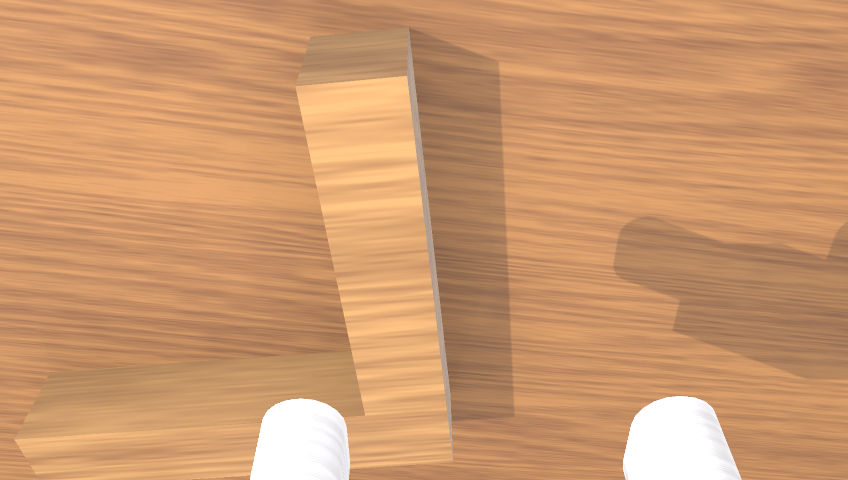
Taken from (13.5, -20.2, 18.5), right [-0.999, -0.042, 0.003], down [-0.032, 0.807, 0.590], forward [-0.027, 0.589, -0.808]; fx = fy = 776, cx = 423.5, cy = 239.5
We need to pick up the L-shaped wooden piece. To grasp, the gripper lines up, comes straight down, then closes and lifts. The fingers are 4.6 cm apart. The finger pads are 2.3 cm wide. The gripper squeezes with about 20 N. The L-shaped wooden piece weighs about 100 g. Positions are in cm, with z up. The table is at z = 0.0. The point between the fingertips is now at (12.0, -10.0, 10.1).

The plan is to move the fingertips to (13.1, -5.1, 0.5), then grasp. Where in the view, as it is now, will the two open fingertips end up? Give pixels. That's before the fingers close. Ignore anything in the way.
(338, 292) and (490, 291)

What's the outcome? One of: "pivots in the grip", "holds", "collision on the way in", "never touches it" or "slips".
holds
